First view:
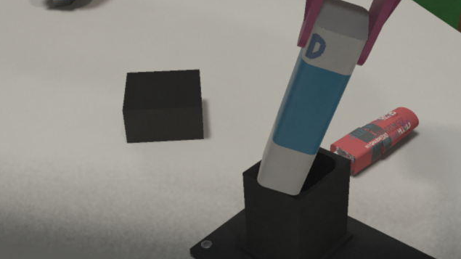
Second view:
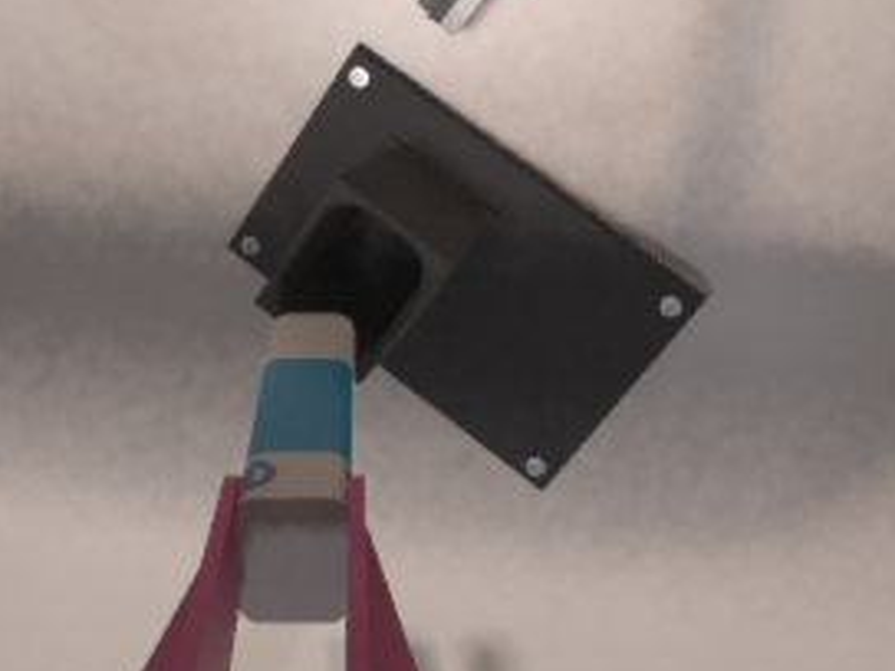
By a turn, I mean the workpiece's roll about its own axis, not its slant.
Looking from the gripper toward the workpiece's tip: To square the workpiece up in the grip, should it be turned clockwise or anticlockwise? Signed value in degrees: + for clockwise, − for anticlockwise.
0
